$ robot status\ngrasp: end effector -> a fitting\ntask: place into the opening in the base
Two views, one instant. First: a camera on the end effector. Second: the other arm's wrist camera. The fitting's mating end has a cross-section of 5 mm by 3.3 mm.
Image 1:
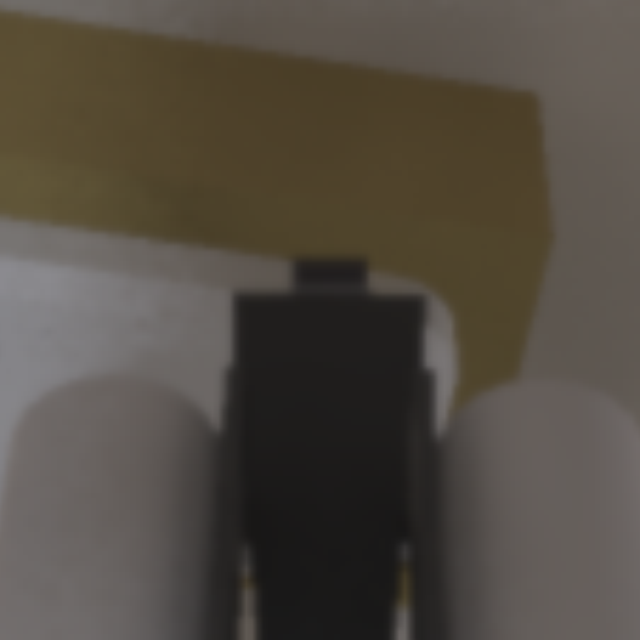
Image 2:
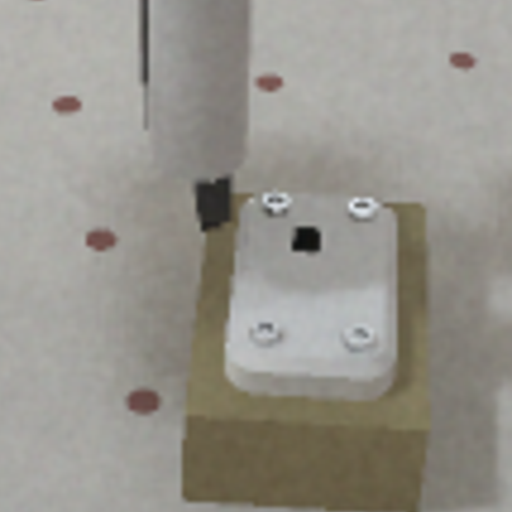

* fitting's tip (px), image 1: (329, 276)
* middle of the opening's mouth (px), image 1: (260, 438)
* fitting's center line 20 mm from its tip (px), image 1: (327, 483)
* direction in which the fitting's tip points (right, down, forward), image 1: [-0.02, -0.42, 0.91]
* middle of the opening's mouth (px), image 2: (306, 239)
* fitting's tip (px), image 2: (210, 220)
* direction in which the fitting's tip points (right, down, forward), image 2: [-0.04, 0.82, 0.57]
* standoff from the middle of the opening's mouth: 0.7 mm
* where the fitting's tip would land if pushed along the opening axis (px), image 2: (210, 224)
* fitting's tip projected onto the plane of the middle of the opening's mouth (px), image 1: (329, 270)
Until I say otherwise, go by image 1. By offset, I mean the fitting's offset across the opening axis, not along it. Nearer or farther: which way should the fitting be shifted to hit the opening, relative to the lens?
Farther
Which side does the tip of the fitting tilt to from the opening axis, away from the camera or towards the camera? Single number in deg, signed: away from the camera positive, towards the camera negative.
0
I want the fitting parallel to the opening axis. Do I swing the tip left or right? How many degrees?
0 deg
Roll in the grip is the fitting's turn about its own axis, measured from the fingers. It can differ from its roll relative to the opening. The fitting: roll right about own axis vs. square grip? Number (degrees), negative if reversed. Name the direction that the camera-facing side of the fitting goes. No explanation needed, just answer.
0
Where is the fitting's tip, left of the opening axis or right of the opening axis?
right
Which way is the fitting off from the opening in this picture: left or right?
right
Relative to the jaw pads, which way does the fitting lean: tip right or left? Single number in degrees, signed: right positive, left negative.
0
